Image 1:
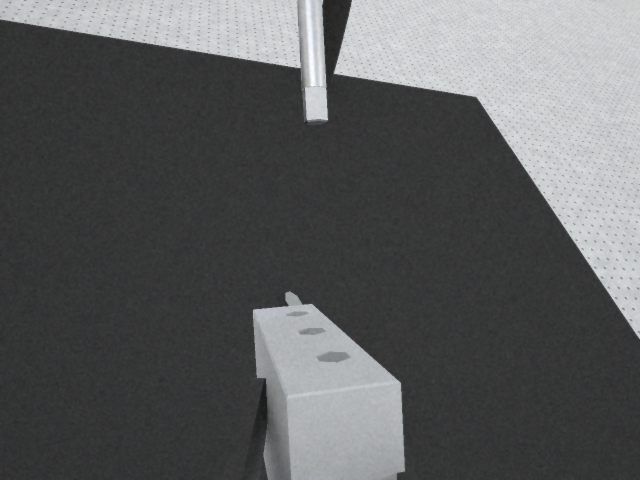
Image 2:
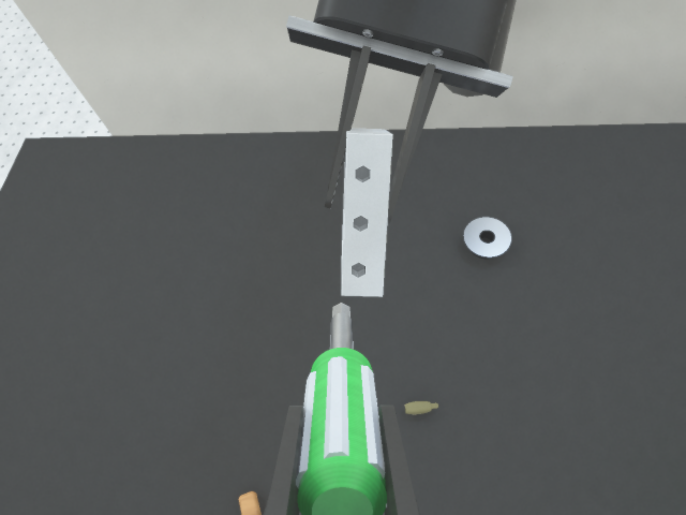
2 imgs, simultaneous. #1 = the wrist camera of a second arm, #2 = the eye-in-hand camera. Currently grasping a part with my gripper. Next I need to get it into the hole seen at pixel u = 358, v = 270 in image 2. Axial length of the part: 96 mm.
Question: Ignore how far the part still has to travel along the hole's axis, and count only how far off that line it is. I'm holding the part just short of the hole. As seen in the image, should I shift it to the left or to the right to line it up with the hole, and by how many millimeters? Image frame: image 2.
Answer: To the right, 8 mm
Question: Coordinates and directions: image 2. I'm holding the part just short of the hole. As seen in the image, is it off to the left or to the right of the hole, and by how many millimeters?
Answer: To the left, 8 mm
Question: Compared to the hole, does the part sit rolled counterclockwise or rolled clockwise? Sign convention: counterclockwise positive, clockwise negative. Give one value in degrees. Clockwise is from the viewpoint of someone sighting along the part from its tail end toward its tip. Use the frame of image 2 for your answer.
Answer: 2
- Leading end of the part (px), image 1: (315, 123)
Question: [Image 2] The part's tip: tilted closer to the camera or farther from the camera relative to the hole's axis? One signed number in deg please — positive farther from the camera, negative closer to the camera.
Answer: 0
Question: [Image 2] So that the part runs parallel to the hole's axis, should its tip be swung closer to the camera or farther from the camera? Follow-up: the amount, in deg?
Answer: 0°
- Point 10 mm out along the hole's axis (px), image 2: (359, 277)
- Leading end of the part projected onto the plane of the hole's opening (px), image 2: (341, 262)
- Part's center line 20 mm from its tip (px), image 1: (312, 55)
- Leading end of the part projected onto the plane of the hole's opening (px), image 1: (326, 313)
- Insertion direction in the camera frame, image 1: [0.05, 1.00, 0.05]
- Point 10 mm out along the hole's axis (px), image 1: (295, 282)
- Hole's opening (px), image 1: (296, 313)
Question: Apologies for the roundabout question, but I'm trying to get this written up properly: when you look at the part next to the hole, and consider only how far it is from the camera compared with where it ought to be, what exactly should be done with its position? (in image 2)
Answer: Move it farther from the camera
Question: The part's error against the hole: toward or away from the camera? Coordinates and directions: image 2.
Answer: Toward
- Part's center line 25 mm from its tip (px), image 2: (341, 341)
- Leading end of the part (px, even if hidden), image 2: (341, 311)
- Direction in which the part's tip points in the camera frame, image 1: [0.05, 1.00, 0.05]
